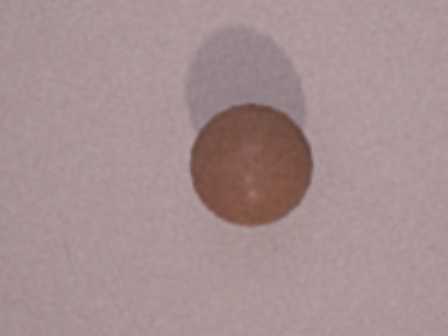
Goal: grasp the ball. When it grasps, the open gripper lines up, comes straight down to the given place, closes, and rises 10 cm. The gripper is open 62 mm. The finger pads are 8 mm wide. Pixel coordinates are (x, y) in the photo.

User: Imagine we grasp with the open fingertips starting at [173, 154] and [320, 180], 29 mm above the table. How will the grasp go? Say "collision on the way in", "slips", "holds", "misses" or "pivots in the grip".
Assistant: holds
